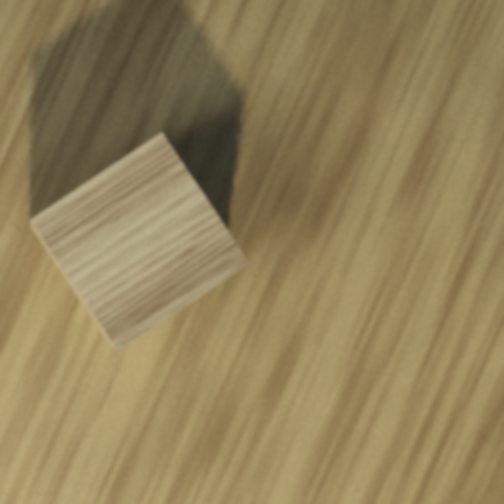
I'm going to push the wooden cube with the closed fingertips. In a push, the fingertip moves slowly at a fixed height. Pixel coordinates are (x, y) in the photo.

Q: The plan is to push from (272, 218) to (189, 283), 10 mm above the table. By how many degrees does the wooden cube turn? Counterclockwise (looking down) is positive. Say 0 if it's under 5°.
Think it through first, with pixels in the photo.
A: In the photo, it goes mostly left.
The center of mass is at (133, 243). Projected to the push's height, it's at (129, 244).
The push's line passes below the center of mass.
Pushing left, below the center of mass, turns it clockwise.
Answer: -28
